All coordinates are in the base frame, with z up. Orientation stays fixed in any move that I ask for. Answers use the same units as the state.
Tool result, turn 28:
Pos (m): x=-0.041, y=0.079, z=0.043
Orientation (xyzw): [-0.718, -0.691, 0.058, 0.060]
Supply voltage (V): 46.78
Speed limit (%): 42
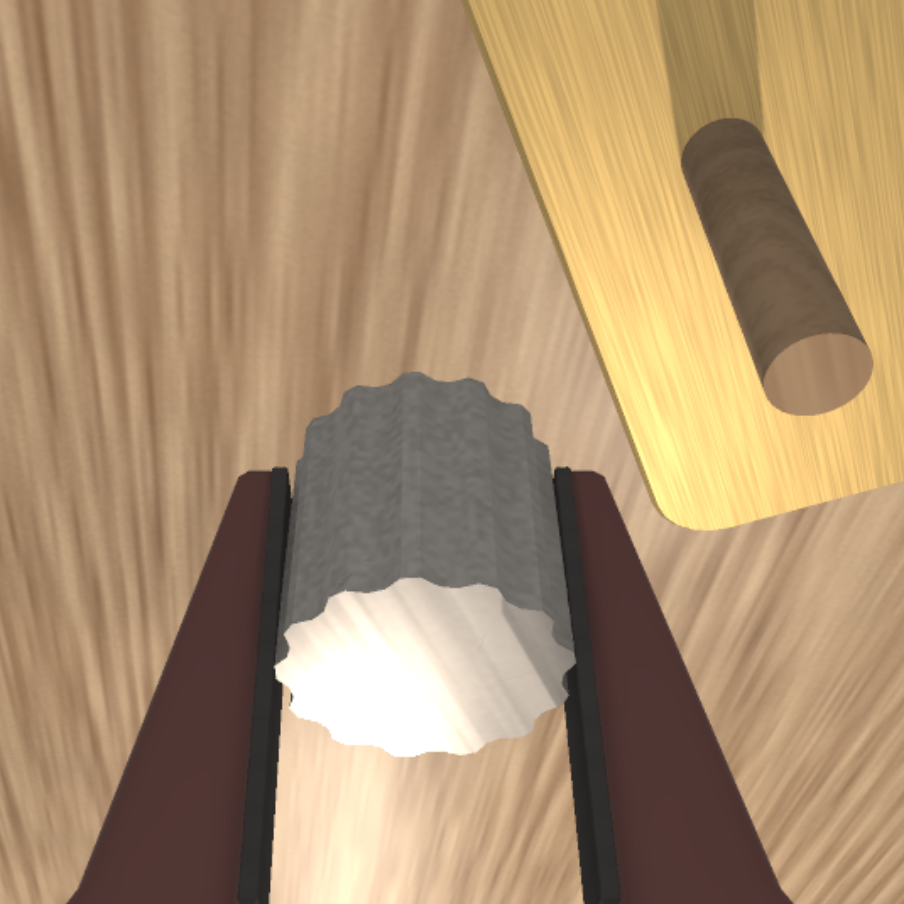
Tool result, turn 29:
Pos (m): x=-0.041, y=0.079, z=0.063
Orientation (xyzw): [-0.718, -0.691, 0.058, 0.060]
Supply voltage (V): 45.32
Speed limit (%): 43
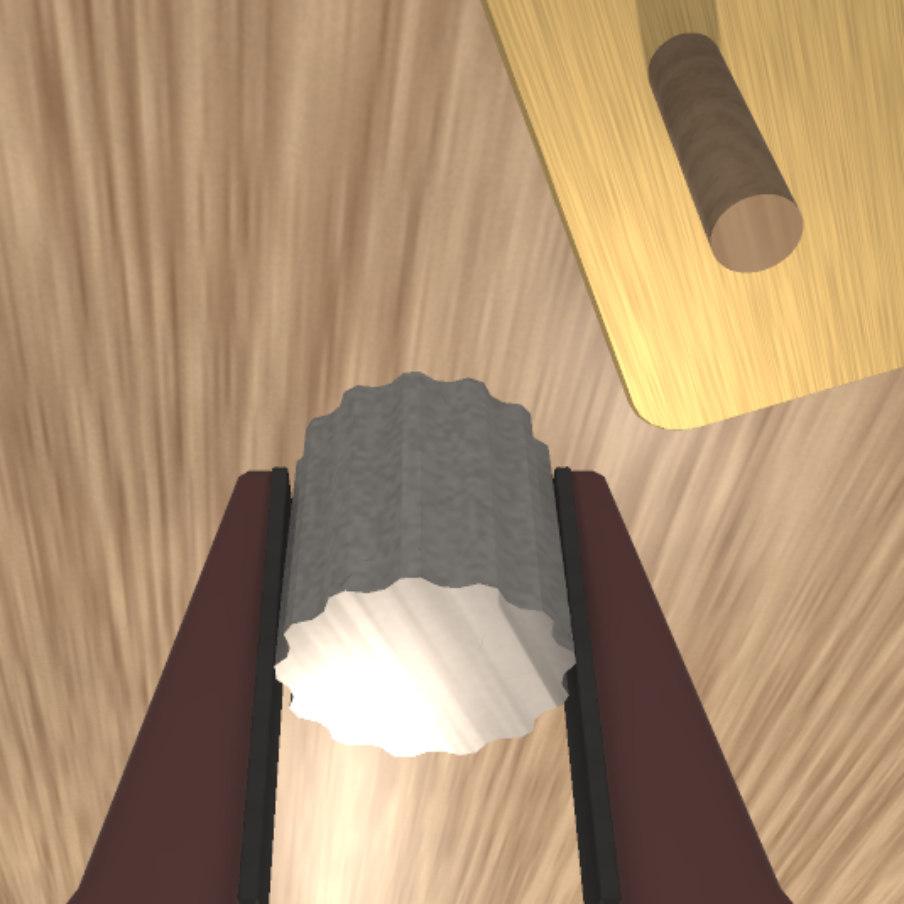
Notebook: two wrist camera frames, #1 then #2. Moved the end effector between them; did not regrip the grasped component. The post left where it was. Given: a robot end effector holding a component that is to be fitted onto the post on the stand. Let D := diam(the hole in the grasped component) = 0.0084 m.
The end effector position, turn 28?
x=-0.041, y=0.079, z=0.043

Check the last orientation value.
[-0.718, -0.691, 0.058, 0.060]

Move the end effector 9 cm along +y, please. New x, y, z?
x=-0.041, y=0.169, z=0.063
